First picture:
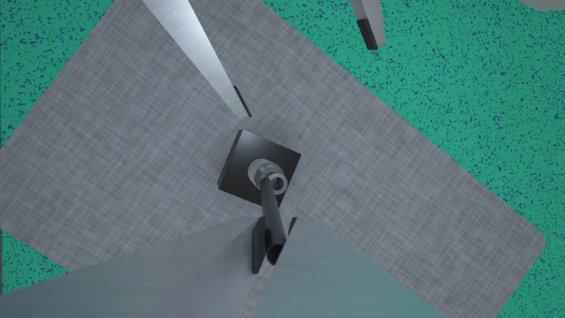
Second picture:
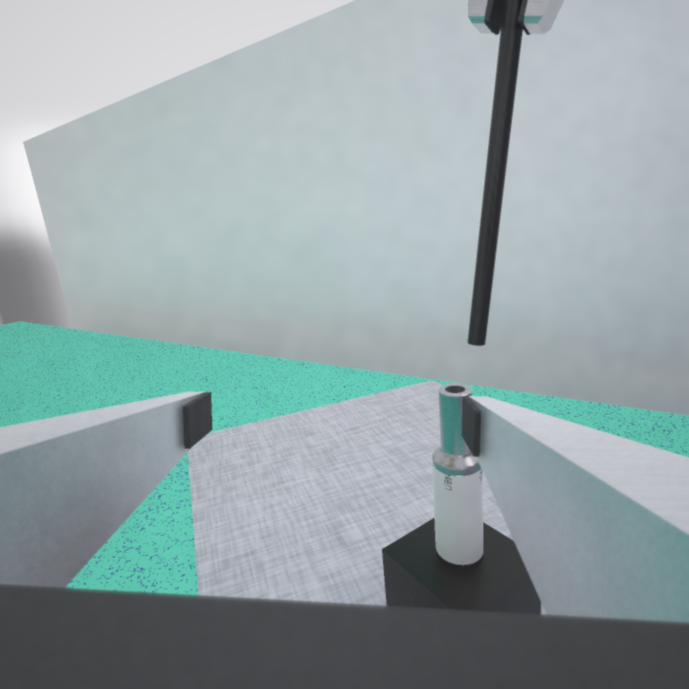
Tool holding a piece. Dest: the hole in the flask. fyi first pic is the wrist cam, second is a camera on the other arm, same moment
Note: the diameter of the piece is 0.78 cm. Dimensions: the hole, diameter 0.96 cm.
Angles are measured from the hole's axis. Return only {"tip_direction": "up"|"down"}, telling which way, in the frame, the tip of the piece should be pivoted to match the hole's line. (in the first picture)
{"tip_direction": "down"}
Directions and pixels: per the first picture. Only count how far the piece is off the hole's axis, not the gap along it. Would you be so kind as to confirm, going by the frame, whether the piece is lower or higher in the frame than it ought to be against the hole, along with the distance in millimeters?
Higher, 3 mm
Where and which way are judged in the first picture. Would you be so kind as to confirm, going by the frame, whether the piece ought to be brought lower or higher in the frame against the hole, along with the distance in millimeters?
Lower, 3 mm
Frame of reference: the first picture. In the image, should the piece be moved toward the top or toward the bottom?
Bottom
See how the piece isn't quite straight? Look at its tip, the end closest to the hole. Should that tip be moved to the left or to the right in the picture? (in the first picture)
Left
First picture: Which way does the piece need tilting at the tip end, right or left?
Left
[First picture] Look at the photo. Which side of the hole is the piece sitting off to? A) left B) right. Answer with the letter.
A
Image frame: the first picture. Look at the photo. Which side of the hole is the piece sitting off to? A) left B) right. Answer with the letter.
A
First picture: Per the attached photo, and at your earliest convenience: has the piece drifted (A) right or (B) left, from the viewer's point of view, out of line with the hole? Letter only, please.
B
